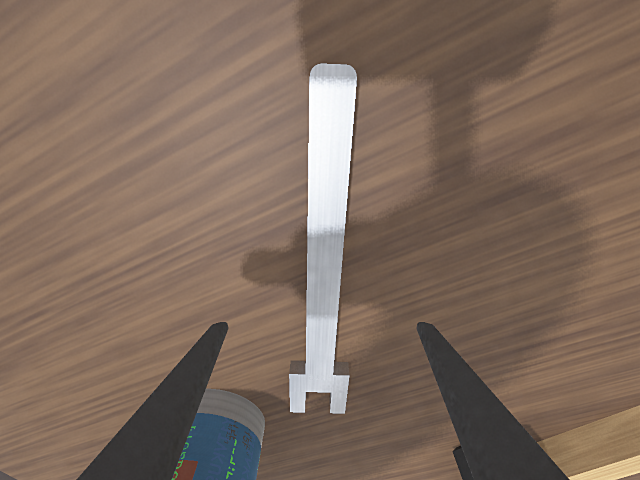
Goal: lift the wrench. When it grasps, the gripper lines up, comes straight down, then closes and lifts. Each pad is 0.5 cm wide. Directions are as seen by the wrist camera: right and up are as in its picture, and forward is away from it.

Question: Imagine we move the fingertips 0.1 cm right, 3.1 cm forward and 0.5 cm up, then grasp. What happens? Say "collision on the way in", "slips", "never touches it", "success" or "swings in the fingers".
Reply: success

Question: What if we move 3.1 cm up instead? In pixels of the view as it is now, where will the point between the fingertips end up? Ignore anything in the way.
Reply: (322, 244)

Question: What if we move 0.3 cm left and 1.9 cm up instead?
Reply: (314, 277)

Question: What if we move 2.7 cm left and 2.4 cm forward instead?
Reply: (263, 310)

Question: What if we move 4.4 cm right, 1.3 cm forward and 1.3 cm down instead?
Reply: (424, 346)

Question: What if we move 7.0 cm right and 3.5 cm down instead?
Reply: (504, 416)

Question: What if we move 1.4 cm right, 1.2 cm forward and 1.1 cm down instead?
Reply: (356, 343)
